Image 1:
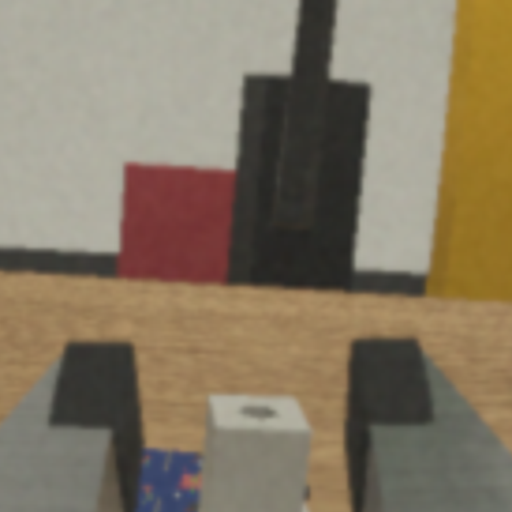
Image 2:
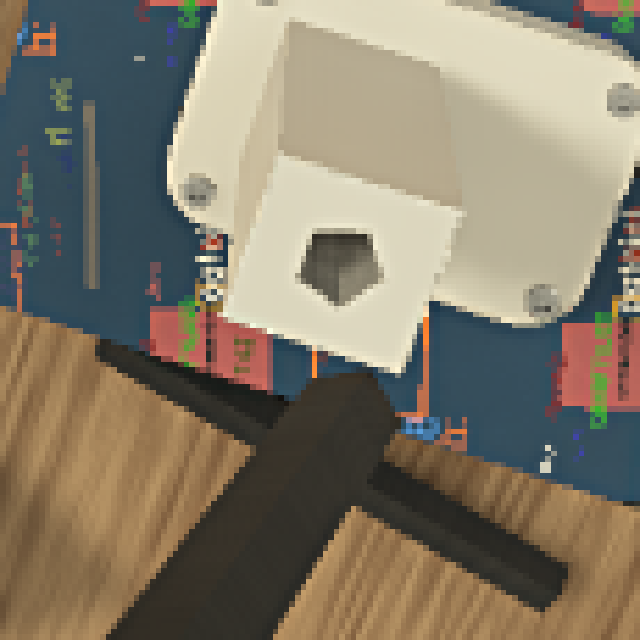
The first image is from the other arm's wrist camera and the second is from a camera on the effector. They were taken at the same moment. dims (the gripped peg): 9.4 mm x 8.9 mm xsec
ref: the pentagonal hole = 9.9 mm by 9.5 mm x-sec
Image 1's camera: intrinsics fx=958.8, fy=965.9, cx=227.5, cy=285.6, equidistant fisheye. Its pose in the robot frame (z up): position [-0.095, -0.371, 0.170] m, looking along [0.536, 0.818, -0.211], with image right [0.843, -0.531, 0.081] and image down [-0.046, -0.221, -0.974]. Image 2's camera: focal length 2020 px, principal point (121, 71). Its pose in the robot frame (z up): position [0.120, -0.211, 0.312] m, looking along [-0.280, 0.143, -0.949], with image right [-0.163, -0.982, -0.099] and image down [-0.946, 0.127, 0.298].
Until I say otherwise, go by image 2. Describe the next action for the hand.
Swing the gripped peg's rear end 12° right and 9° to the far side, pivoting on its tip. Turn it 15° clockwise, as seen from its rear end. Move the gripped peg 1 mm left and 4 mm to the far side. Then push it straight in.

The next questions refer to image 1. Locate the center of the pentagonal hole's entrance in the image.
(258, 411)

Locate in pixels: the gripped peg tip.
(290, 225)

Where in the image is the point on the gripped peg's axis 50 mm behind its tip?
(315, 14)

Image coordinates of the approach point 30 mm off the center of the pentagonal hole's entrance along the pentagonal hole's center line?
(269, 285)

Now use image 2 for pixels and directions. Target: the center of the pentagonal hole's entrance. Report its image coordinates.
(340, 267)

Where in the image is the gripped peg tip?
(350, 414)

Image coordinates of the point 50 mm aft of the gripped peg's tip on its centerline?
(203, 626)

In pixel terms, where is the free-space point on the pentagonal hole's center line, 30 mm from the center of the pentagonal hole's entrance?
(341, 383)

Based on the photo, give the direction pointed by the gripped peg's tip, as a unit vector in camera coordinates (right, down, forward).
[0.31, -0.14, 0.94]

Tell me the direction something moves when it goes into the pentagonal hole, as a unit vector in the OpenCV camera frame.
[0.10, -0.30, 0.95]

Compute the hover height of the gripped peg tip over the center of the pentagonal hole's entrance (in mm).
44 mm

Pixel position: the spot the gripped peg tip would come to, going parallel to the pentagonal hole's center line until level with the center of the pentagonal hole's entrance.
(347, 238)

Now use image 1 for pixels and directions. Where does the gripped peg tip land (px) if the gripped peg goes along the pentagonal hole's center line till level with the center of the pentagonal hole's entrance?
(272, 411)
